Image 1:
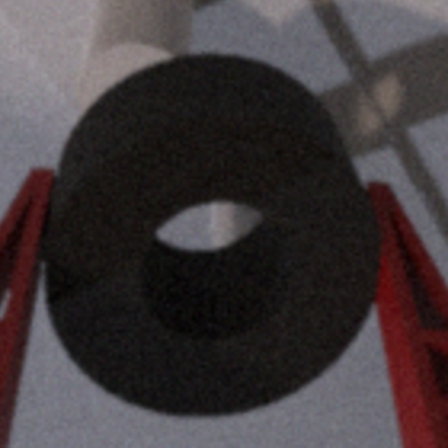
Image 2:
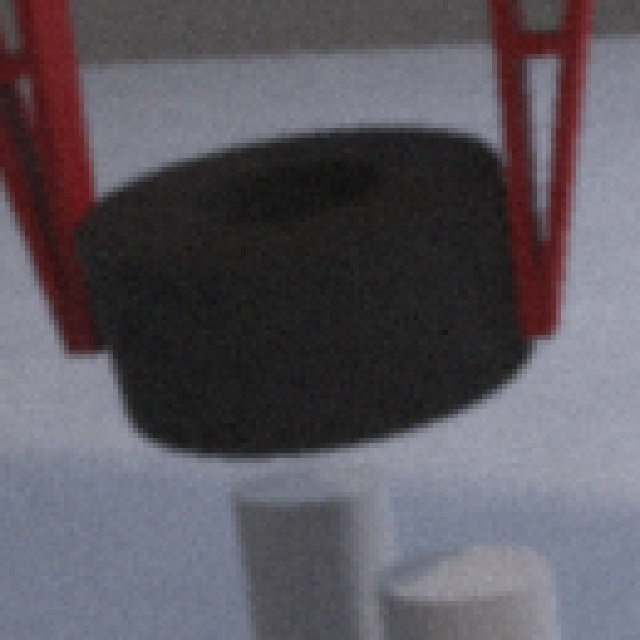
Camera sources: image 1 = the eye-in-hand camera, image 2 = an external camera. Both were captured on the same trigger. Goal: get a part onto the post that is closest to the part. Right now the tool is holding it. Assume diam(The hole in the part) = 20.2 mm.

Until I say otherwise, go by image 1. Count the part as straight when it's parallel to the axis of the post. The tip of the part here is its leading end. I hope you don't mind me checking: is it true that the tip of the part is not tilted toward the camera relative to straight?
Yes
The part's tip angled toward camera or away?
away
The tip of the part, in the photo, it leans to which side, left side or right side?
left
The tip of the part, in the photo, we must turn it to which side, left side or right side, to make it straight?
right
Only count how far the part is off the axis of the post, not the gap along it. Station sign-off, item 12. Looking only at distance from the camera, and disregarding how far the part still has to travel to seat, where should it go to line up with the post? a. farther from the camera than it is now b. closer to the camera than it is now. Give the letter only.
b
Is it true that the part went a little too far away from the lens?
Yes
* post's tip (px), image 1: [133, 93]
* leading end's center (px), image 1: [204, 190]
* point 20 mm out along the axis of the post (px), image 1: [125, 169]
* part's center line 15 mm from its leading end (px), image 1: [213, 248]
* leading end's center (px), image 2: [333, 374]
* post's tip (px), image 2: [464, 572]
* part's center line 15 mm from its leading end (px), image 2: [301, 241]
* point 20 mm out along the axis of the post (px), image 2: [445, 397]
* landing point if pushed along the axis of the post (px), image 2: [358, 573]
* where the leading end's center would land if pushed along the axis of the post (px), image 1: [204, 101]
